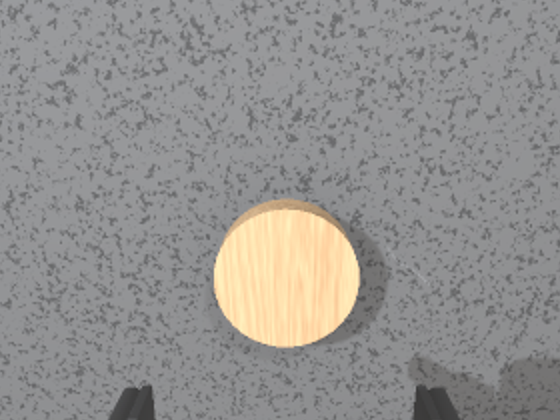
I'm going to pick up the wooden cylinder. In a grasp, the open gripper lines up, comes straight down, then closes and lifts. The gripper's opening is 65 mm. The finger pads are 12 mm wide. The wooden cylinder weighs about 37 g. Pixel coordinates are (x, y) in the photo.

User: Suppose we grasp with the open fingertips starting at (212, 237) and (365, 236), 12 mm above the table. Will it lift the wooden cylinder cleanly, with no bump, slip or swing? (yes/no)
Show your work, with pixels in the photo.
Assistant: Way in: clear.
The fingers overlap it by 8 mm from their tips.
Width at the pads: 56 mm
Once gripped, the pads press on it about 25° from head-on.
Weight: about 37 g
Center of mass: (286, 273), 17 mm horizontally from the middle of where it's gripped
The pads can hold that.
Answer: yes
